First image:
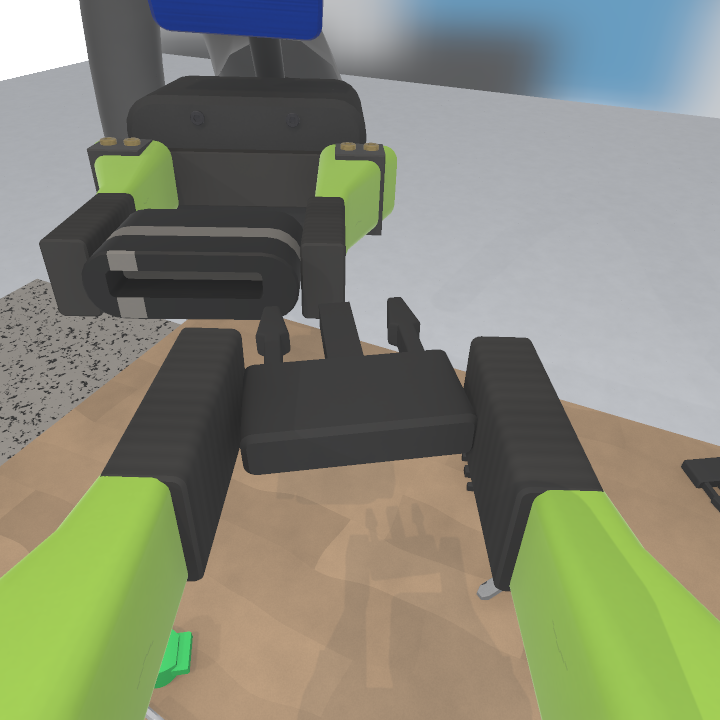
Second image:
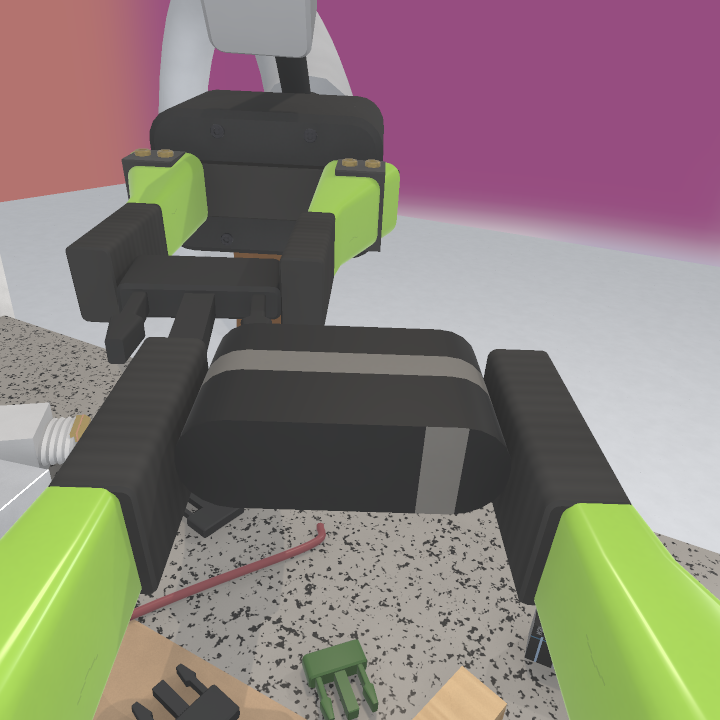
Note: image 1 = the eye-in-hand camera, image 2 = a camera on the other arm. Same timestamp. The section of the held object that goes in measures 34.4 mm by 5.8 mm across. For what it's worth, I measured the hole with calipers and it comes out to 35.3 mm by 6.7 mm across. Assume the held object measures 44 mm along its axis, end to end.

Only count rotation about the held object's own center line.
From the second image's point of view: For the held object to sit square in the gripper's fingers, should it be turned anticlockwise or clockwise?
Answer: Anticlockwise
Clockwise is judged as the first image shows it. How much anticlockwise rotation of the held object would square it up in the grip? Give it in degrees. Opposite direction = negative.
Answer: -2.0
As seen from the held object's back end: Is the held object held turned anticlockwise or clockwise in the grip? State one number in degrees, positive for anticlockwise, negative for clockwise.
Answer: 2.0
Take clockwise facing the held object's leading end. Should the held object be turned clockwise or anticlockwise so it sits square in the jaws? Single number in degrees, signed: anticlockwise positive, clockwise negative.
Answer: 2.0
